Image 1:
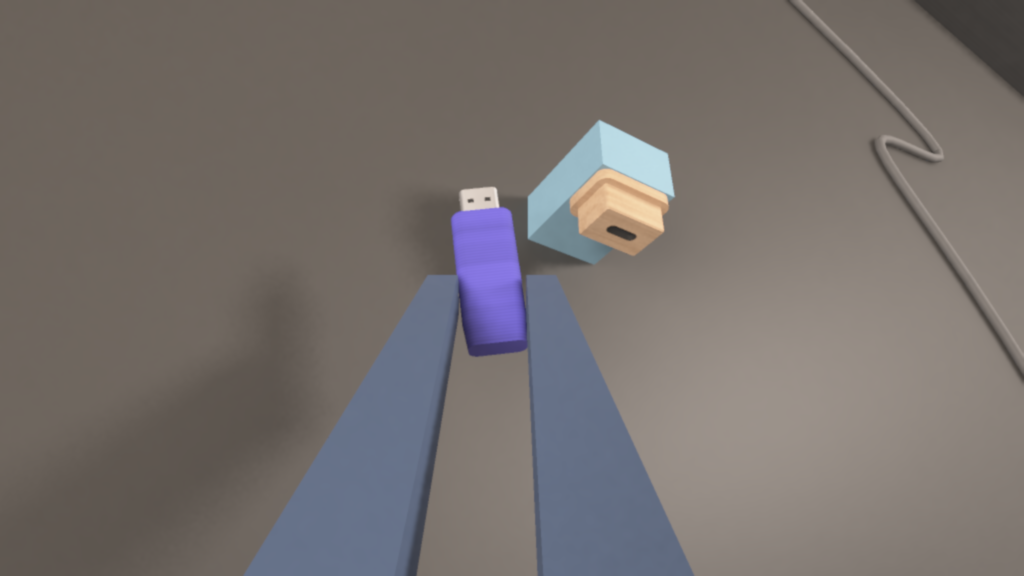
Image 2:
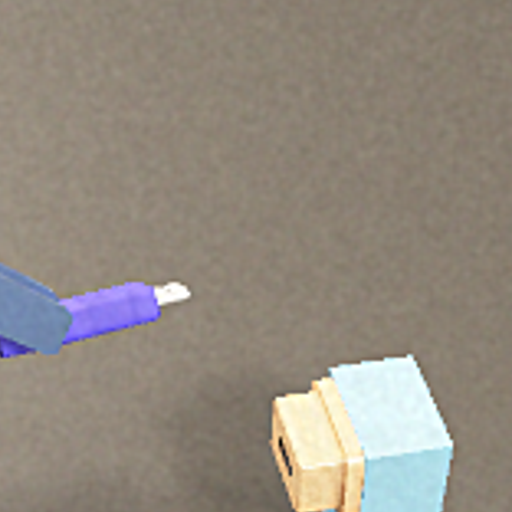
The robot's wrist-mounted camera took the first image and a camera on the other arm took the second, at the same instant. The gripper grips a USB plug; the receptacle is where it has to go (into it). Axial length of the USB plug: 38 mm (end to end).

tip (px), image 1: (477, 191)
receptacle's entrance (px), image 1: (621, 233)
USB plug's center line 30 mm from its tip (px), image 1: (493, 311)
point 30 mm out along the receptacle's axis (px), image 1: (631, 334)
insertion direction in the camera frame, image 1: [0.01, -0.82, 0.57]
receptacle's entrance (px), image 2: (285, 456)
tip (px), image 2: (182, 291)
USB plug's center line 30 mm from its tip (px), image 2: (34, 329)
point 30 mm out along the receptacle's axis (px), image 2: (121, 481)
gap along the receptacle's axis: 9 mm
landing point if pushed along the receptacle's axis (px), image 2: (228, 285)
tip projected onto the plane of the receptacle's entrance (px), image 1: (479, 161)
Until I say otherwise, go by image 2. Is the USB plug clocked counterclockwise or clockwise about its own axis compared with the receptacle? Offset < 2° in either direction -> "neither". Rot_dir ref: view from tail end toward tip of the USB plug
counterclockwise
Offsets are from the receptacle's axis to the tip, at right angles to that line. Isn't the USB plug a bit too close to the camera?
No
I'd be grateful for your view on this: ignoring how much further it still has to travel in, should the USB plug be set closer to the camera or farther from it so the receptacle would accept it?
closer
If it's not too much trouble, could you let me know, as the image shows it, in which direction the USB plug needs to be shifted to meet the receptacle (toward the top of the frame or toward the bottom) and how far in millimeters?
Toward the bottom of the frame, 33 mm
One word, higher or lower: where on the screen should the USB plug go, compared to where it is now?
lower
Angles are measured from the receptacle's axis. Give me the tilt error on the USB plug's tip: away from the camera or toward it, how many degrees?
Away from the camera, 6°
